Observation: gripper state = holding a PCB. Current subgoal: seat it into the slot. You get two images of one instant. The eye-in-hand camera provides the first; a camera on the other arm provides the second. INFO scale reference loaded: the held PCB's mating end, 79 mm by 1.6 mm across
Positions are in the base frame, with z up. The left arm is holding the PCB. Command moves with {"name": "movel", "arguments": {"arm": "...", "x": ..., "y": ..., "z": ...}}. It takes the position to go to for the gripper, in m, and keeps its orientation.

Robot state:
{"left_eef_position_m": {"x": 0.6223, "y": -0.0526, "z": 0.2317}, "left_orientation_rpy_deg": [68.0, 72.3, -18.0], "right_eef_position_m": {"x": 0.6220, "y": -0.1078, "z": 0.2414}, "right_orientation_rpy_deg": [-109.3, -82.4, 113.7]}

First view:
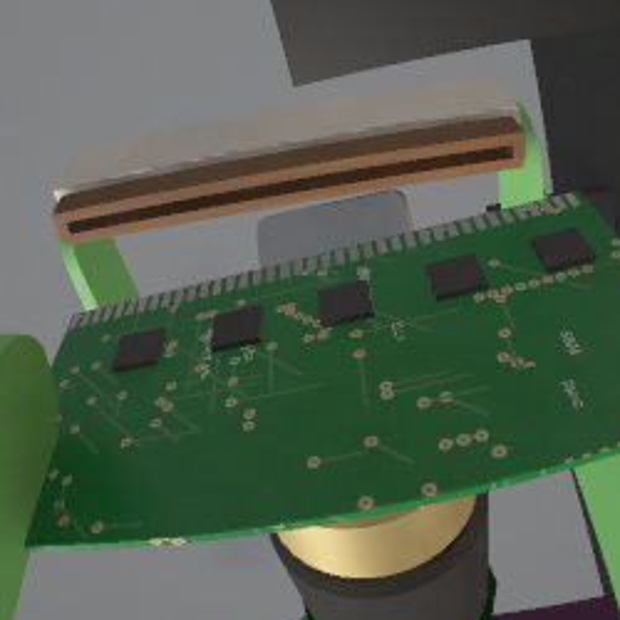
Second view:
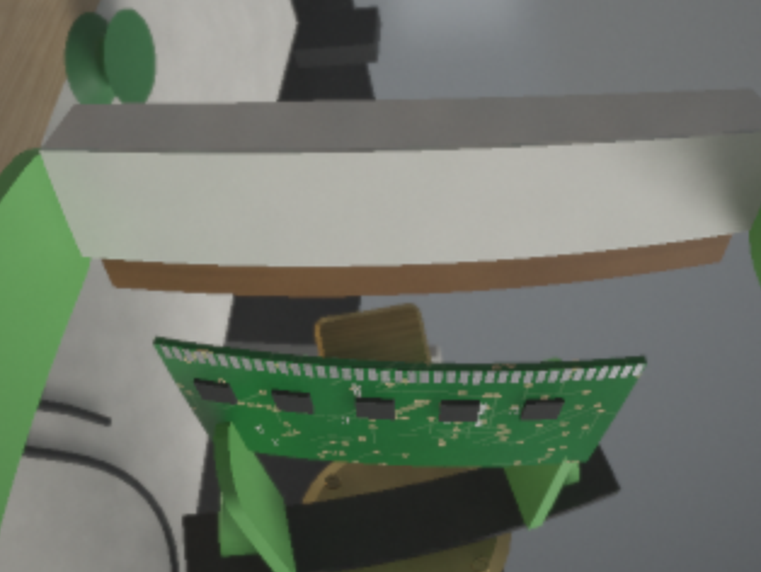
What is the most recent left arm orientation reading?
[68.0, 72.3, -18.0]
